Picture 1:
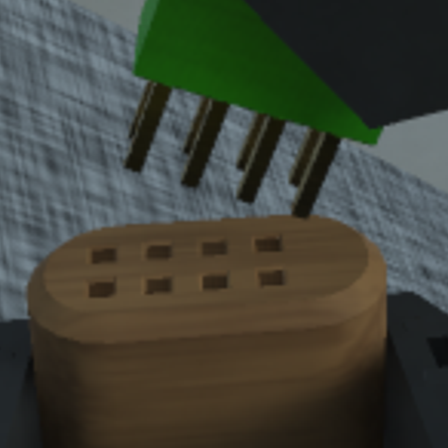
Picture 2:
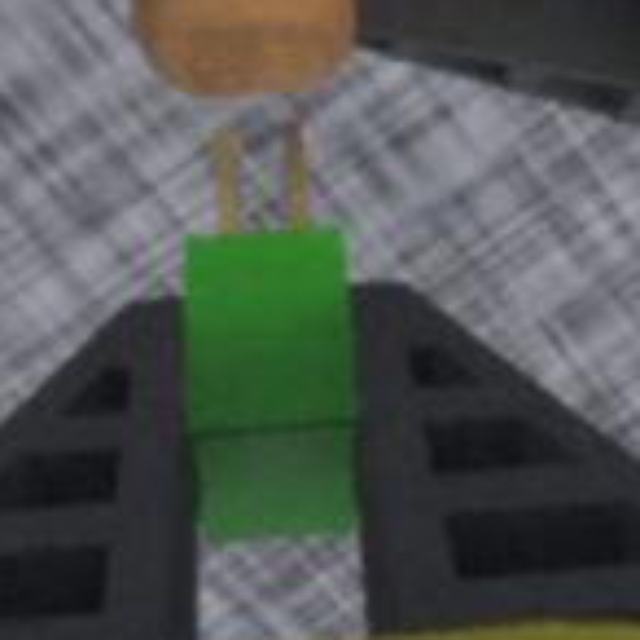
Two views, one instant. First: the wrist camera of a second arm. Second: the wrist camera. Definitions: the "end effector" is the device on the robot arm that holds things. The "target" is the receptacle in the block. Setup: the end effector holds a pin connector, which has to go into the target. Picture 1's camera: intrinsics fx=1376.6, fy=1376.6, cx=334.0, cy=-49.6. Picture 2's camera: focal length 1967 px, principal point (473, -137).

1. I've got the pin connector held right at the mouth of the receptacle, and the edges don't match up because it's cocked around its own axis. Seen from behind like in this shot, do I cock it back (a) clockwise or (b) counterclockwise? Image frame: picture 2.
b
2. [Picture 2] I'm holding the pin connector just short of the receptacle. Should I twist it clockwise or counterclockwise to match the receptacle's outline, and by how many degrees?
Counterclockwise, 2 degrees.
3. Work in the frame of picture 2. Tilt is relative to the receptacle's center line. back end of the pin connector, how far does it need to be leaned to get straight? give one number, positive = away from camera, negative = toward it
+21°
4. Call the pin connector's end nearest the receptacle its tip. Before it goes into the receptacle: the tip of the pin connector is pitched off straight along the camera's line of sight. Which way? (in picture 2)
Away from the lens
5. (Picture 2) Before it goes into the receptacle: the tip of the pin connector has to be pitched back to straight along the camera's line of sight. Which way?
Toward the lens
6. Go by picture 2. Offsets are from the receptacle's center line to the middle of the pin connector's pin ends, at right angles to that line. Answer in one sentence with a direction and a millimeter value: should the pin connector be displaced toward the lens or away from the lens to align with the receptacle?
It should be displaced 3.2 mm away from the lens.
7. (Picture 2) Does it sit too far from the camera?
No.
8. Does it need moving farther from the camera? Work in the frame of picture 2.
Yes.
